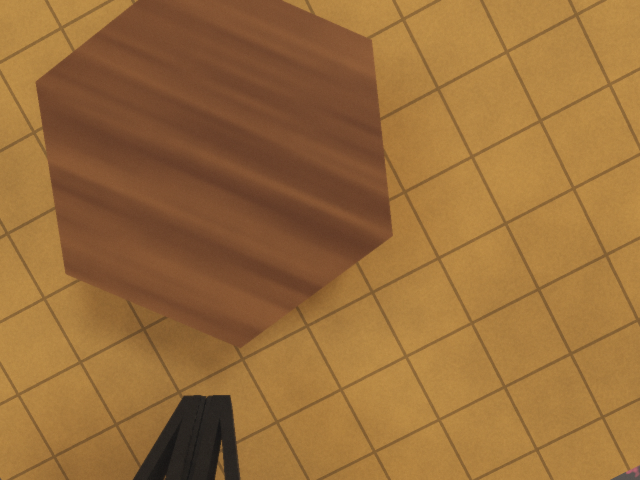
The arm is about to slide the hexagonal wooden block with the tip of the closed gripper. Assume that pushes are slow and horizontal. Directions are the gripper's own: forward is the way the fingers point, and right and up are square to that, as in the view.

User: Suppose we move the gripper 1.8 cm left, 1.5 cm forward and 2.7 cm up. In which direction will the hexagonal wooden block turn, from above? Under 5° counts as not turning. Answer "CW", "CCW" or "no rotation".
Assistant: CW

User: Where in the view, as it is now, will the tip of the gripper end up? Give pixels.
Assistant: (117, 256)
